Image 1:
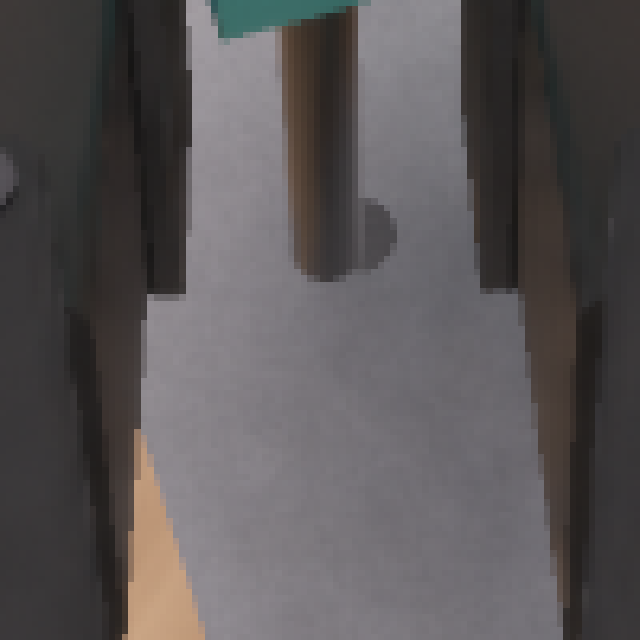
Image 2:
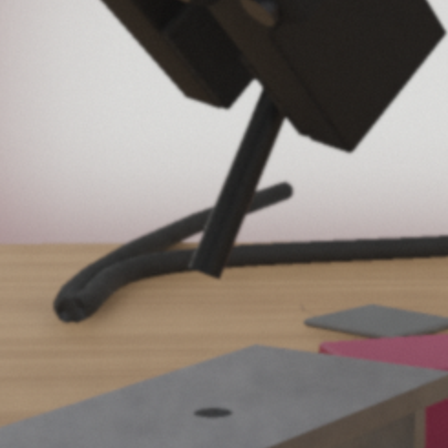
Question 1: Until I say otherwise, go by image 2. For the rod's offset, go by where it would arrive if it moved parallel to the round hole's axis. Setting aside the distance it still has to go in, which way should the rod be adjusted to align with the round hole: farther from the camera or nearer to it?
Farther
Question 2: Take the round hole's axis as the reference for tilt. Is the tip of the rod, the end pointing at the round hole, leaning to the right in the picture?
No
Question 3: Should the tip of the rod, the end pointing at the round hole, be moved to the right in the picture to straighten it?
Yes
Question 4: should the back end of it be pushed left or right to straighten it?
left
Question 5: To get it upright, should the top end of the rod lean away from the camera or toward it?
toward
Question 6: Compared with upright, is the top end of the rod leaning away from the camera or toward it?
away
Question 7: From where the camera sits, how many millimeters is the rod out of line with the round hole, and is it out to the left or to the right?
1 mm, to the left
